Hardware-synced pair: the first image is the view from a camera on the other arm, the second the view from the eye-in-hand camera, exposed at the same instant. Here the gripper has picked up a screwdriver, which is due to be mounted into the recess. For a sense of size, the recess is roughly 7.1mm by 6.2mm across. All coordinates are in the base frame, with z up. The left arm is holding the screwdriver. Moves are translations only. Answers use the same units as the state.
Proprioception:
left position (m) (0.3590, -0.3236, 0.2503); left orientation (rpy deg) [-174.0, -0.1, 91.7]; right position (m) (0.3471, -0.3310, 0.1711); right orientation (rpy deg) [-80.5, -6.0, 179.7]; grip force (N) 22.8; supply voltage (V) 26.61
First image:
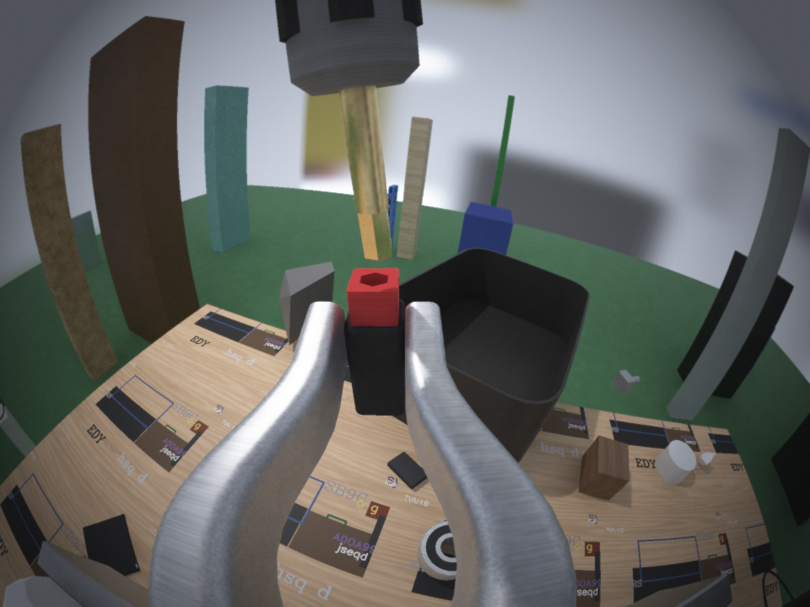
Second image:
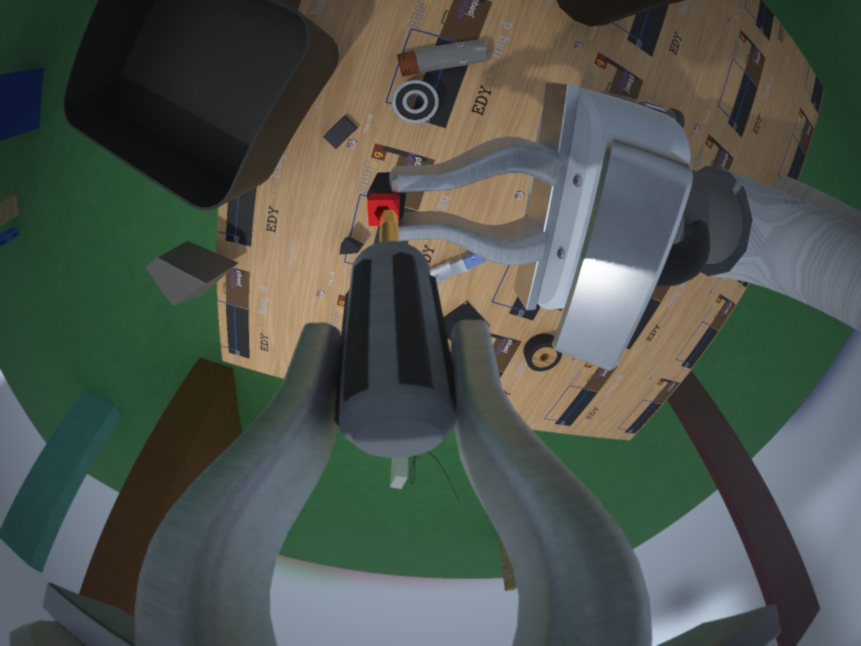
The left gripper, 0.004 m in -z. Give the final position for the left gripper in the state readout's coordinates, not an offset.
(0.3590, -0.3236, 0.2463)
